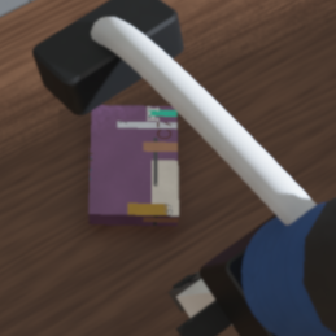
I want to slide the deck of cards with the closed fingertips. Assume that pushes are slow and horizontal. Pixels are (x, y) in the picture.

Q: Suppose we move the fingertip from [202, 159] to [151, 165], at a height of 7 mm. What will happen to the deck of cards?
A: It slides along with almost no turn.

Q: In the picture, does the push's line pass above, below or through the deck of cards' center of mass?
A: Through it

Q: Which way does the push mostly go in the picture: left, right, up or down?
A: left
